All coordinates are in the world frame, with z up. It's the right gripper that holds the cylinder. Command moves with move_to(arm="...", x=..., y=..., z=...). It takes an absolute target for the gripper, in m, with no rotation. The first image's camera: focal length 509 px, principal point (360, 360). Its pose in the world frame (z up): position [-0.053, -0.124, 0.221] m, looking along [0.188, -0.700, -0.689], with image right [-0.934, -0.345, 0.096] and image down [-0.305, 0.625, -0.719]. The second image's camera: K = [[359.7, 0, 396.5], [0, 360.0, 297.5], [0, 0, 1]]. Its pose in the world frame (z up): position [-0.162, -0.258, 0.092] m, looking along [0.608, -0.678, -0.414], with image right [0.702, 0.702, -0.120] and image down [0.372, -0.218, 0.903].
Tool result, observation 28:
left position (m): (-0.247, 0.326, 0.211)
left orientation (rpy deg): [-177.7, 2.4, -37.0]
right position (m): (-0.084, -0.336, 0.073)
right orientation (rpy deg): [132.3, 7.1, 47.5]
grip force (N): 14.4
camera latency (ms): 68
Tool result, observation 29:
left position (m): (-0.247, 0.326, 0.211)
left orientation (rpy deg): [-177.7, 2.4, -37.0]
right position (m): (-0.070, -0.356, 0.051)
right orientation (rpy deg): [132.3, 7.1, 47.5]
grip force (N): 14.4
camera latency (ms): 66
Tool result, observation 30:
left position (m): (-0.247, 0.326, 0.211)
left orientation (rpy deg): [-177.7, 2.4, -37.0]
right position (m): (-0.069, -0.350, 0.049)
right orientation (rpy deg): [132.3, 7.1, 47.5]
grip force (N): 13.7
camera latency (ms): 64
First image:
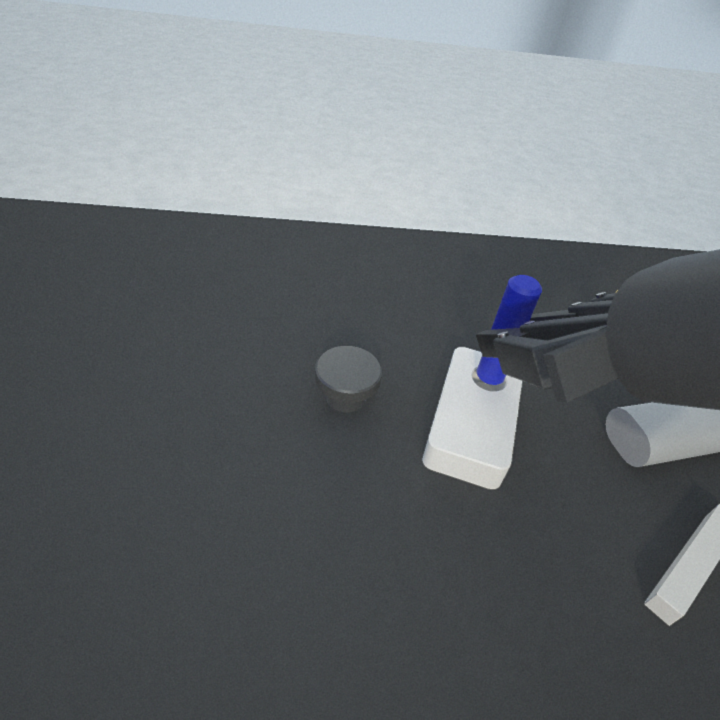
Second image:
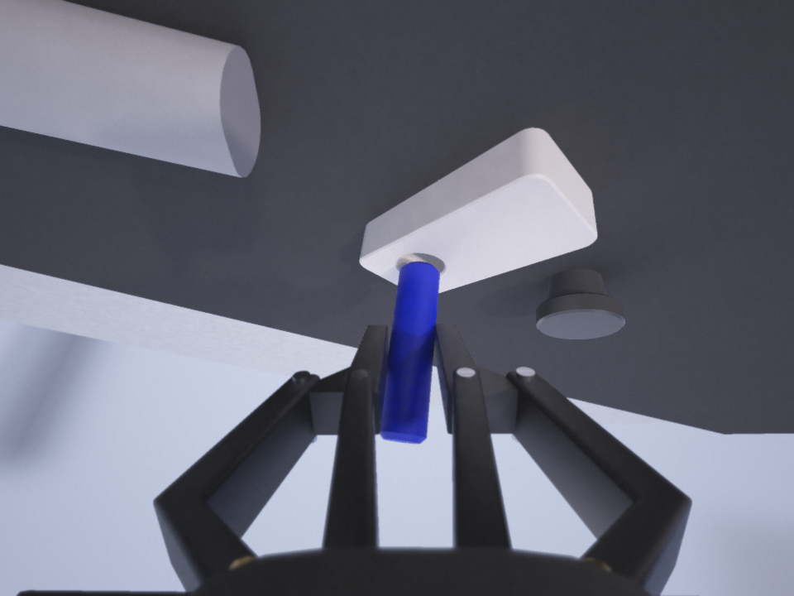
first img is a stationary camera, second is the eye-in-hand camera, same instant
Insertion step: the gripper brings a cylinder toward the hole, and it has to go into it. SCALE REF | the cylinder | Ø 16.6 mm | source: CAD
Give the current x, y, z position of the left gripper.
(-0.247, 0.326, 0.211)
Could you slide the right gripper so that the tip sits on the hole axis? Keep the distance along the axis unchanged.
move_to(arm="right", x=-0.069, y=-0.350, z=0.049)
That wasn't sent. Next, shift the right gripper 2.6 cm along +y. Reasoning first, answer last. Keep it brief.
Now at (-0.069, -0.350, 0.049)
Move by (0.000, 0.026, 0.000)
x: -0.069 + 0.000 = -0.069
y: -0.350 + 0.026 = -0.324
z: 0.049 + 0.000 = 0.049
So: move_to(arm="right", x=-0.069, y=-0.324, z=0.049)
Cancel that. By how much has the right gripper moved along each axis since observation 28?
(0.015, -0.014, -0.024)
